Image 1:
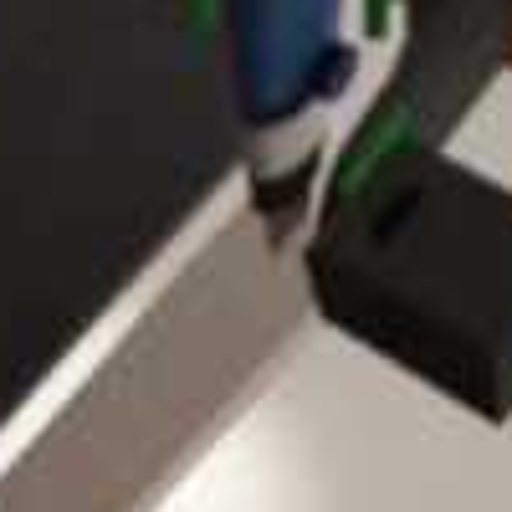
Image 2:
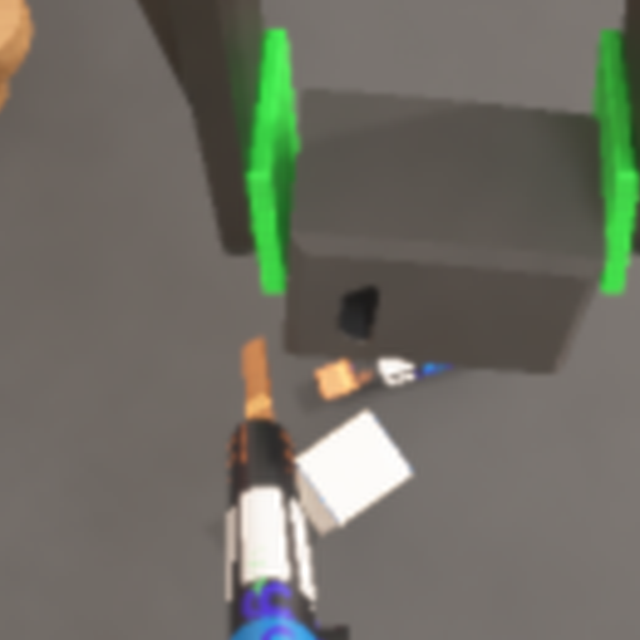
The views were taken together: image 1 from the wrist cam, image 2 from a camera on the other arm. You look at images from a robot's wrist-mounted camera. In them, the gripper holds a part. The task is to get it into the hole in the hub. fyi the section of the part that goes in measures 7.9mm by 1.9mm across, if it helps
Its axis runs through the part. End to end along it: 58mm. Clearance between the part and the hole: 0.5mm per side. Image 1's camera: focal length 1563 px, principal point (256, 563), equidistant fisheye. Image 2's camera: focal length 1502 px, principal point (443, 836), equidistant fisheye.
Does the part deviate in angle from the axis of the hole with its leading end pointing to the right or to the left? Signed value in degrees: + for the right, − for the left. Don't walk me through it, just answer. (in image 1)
-9
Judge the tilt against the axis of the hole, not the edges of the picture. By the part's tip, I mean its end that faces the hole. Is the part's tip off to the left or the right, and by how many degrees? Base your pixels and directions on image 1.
The left, 9°
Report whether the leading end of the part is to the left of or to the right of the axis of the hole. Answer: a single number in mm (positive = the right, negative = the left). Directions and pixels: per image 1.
-11.4
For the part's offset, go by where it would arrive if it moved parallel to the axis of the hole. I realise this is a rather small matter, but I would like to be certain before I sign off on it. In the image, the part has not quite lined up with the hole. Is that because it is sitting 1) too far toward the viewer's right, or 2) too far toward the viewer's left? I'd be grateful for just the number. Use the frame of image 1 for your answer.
2
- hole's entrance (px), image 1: (393, 213)
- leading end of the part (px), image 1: (285, 230)
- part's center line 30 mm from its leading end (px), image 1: (287, 45)
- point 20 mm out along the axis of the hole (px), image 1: (372, 101)
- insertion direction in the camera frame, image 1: [0.17, 0.33, 0.93]
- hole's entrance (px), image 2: (357, 315)
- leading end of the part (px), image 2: (256, 363)
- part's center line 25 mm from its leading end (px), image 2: (271, 617)
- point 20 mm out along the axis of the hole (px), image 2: (347, 535)
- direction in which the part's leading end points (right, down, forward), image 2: [-0.10, -0.95, 0.31]
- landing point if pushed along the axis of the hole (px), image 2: (257, 356)
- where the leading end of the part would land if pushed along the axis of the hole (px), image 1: (286, 233)
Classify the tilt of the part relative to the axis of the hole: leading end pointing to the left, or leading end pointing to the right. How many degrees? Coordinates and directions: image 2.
left, 6 deg
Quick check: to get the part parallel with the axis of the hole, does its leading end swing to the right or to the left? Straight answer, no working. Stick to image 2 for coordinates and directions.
right
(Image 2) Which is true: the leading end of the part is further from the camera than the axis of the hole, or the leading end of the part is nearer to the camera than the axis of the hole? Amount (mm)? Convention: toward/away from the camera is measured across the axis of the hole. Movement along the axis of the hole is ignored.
further, 8.0 mm
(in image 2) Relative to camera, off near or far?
Far
